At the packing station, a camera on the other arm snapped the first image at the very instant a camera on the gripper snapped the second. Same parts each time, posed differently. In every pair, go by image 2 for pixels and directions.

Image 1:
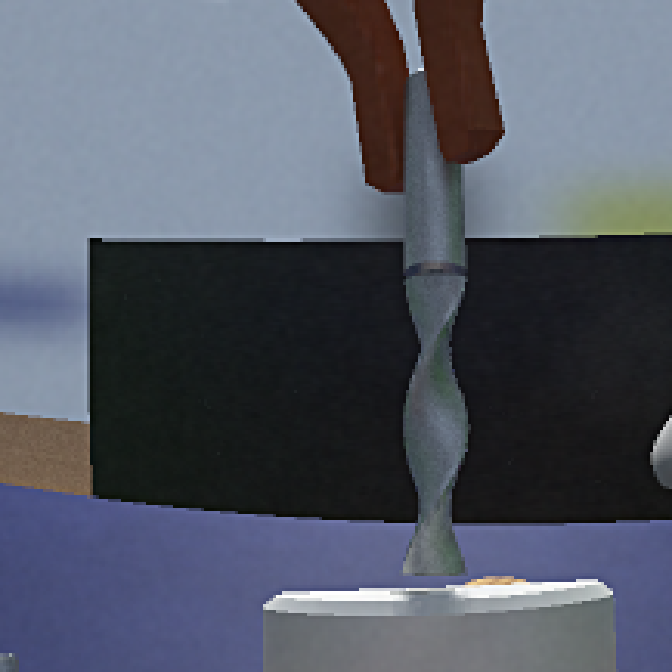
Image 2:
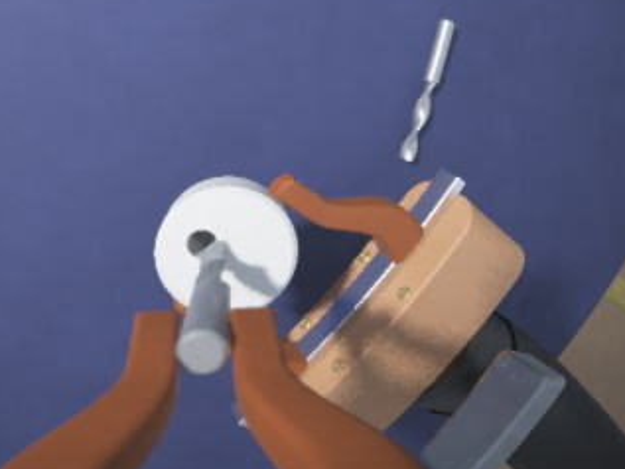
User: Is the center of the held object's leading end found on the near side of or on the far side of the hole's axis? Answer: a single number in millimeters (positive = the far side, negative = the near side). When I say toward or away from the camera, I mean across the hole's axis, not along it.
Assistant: +1.5
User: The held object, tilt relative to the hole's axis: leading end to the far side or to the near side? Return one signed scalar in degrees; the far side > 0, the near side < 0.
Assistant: +3
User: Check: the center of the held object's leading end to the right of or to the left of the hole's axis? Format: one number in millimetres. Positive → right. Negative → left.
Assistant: +4.4
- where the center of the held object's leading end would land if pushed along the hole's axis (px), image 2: (217, 251)

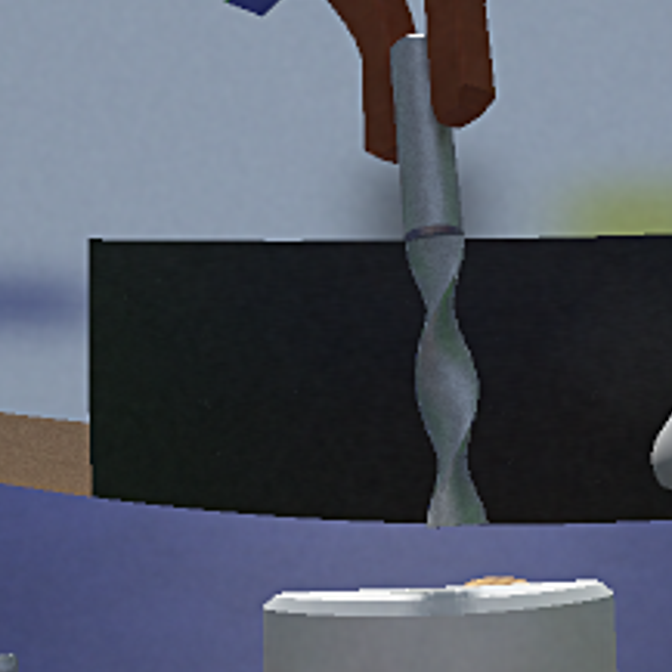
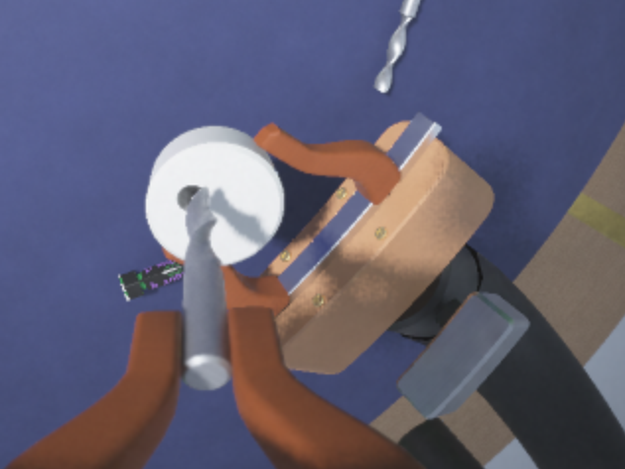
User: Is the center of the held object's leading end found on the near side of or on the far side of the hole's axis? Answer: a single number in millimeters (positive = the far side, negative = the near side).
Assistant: -3.2
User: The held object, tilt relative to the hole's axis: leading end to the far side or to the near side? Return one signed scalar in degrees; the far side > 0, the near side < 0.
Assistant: -3
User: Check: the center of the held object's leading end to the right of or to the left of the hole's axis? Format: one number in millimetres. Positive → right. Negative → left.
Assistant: +2.4
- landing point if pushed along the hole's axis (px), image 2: (200, 188)
